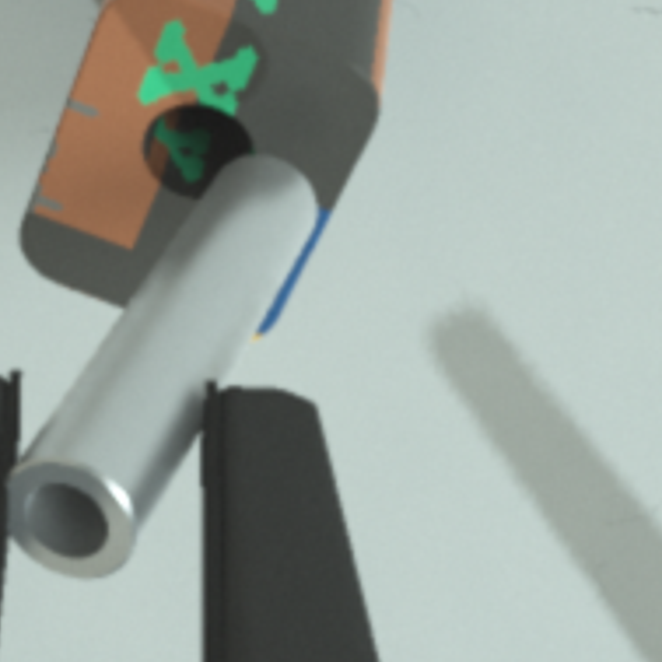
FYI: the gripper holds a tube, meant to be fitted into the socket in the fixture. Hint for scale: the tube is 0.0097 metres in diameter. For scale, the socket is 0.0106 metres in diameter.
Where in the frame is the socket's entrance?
[198, 152]
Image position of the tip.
[263, 205]
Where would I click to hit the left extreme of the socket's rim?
[142, 139]
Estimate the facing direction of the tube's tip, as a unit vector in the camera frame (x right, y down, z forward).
[0.32, -0.44, 0.84]
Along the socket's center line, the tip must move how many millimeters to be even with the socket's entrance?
7.3 mm
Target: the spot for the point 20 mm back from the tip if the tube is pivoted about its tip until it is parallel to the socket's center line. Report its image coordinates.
[235, 345]
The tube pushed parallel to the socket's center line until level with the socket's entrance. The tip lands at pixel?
[272, 160]
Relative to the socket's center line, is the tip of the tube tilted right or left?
Right
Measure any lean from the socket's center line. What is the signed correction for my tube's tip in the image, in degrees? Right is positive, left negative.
-10°
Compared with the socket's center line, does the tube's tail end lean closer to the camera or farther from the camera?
Closer
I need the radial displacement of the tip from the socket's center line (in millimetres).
6.9
